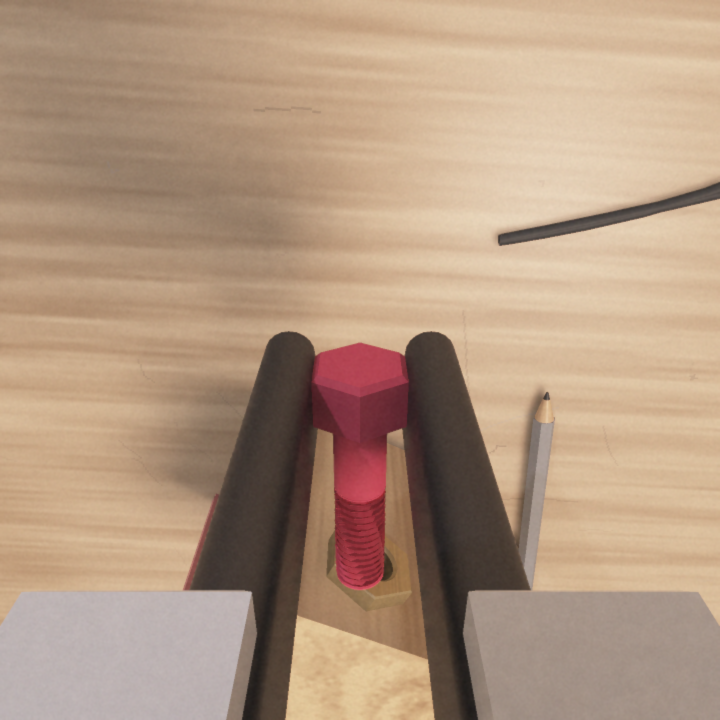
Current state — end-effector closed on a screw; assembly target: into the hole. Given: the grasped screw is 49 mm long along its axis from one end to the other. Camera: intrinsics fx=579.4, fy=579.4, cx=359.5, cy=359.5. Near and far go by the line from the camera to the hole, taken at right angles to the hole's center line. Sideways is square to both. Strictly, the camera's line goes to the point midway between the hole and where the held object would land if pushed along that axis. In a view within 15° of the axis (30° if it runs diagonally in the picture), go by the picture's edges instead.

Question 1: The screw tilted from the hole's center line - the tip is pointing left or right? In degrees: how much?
right, 23.2°
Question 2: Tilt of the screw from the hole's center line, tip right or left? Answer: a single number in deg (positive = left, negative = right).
-23.2
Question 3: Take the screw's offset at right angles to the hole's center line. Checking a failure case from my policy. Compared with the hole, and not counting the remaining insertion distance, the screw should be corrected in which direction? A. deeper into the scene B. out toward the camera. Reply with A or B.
A
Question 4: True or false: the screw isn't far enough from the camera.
True
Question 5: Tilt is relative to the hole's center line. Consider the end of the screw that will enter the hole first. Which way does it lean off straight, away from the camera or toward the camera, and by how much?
Away from the camera, 13.9°
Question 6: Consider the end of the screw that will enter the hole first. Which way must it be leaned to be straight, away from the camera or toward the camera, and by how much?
Toward the camera, 13.9°
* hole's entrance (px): (373, 558)
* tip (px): (359, 571)
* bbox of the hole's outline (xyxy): [353, 539, 394, 578]
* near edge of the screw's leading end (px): (350, 589)
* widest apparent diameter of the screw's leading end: 46 px
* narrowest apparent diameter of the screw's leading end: 37 px
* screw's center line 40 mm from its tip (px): (359, 407)
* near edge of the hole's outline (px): (364, 571)
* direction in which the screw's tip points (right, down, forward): [0.00, 0.88, 0.47]
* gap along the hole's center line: 7.7 mm
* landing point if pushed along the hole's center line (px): (343, 595)
